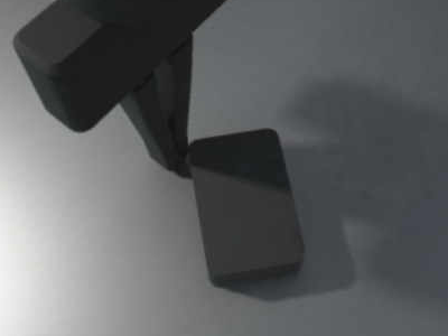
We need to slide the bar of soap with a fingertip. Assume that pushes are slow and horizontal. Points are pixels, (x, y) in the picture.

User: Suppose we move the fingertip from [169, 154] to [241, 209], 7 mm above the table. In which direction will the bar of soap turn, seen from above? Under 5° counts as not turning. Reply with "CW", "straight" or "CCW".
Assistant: CW
